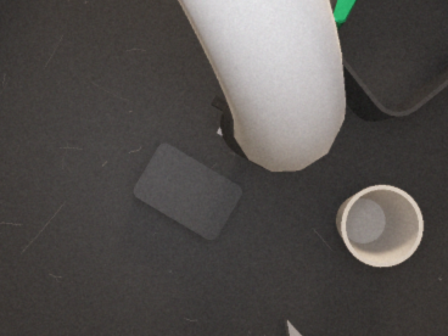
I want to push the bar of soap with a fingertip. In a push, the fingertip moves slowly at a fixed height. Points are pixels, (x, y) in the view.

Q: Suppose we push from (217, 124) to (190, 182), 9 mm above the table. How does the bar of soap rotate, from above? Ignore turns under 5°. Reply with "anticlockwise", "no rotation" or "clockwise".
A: no rotation

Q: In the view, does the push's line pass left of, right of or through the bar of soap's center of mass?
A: Through it

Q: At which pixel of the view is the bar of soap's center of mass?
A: (187, 191)
